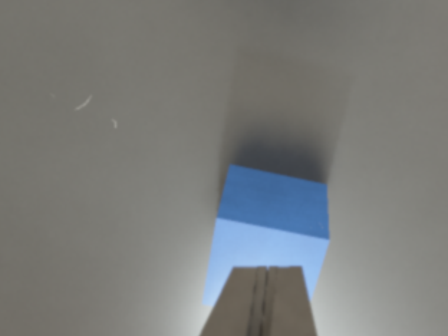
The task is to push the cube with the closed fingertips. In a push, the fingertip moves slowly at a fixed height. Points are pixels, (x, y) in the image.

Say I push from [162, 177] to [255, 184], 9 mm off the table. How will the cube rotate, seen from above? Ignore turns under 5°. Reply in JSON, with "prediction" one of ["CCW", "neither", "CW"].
{"prediction": "CW"}
